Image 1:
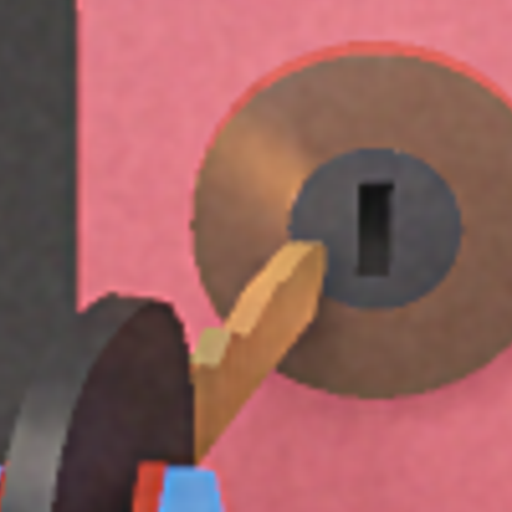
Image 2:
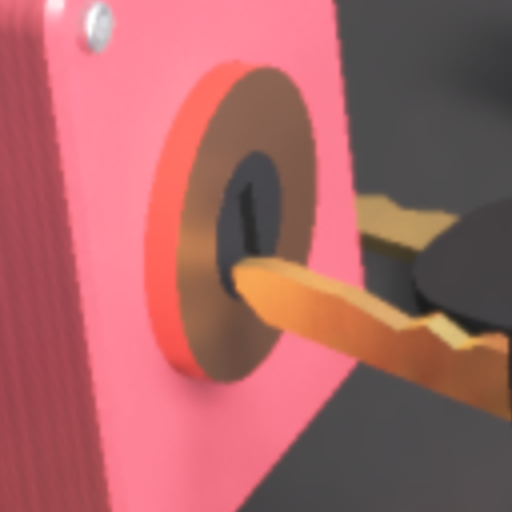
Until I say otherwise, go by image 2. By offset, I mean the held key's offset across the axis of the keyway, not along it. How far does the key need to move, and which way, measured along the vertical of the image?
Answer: 4.1 mm toward the top
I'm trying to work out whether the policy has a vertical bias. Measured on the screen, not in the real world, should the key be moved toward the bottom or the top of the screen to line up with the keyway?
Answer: Top
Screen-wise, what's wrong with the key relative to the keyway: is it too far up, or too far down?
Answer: It's too far down on the screen.
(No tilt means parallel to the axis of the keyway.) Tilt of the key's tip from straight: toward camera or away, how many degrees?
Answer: Away, 13.6°
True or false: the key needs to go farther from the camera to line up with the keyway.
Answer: True
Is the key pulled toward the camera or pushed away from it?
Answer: pulled
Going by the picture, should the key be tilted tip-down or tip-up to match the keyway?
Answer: tip-down
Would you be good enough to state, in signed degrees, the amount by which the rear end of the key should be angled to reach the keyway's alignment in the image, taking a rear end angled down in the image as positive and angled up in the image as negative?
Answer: -9.3°
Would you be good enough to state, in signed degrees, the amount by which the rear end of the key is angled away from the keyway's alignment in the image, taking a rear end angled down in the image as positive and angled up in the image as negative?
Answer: +9.3°
